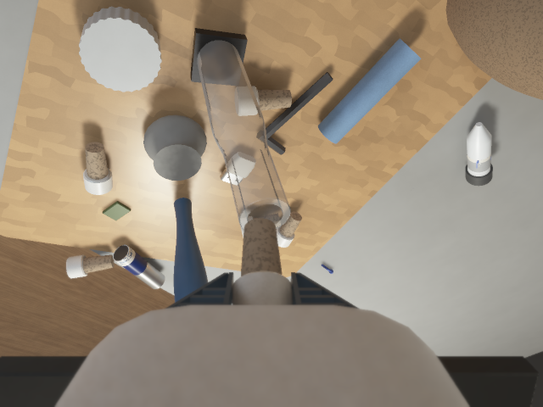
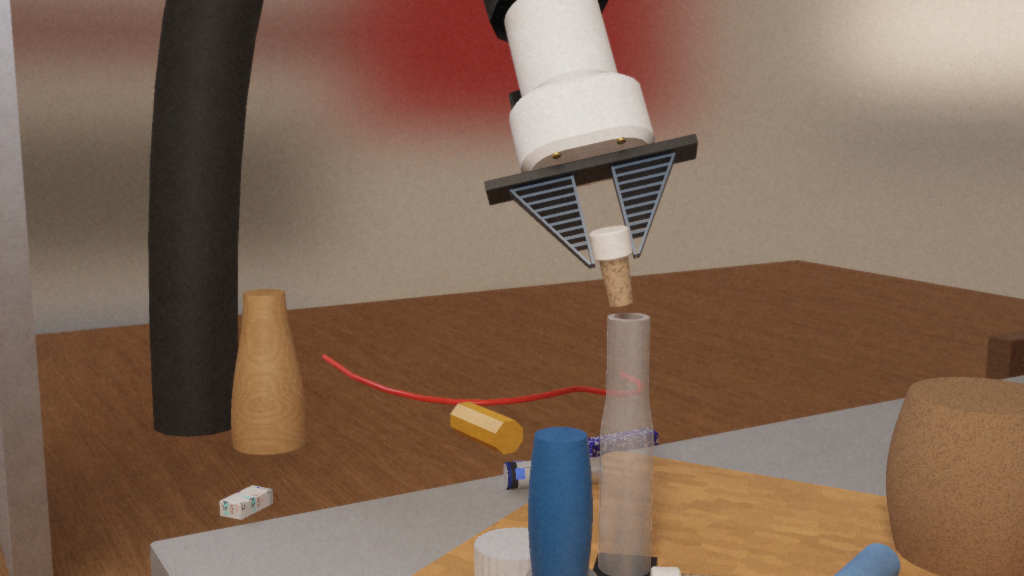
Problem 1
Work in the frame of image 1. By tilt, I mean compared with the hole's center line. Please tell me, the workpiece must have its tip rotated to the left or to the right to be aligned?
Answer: To the left.

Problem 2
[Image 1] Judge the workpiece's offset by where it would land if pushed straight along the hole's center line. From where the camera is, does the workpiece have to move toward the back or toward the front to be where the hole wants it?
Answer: back

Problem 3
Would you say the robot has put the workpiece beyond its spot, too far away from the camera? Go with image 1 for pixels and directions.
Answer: No

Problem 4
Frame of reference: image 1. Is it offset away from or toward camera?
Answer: Toward

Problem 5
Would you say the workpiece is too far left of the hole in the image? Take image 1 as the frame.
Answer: Yes

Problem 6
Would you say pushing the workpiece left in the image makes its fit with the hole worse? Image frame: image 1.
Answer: Yes
